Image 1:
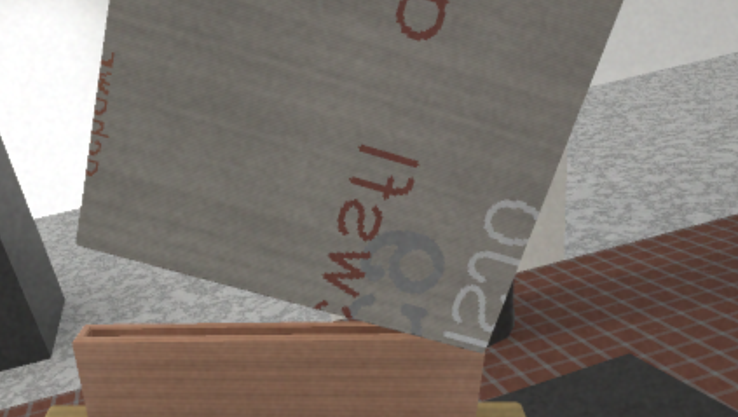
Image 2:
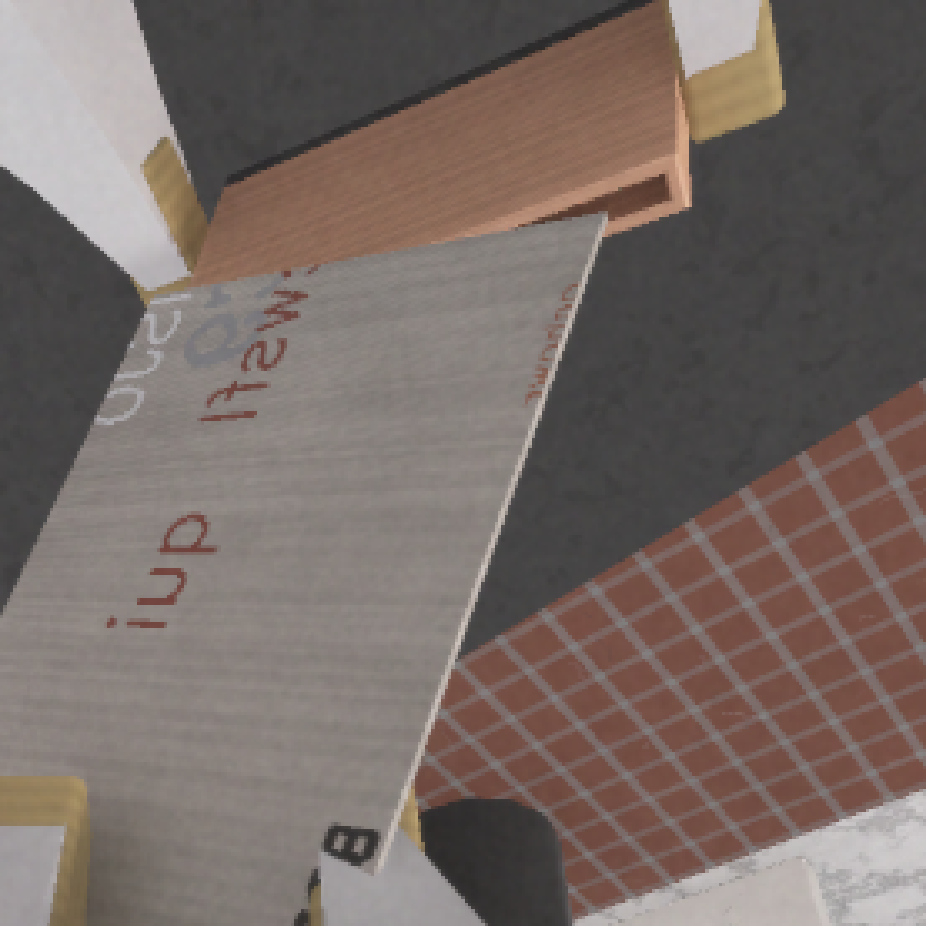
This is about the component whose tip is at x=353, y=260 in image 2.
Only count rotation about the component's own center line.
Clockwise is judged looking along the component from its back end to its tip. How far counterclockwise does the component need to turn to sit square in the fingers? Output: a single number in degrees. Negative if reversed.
-31
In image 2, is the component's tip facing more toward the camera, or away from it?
Away
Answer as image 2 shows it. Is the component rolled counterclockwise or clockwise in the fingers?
Counterclockwise
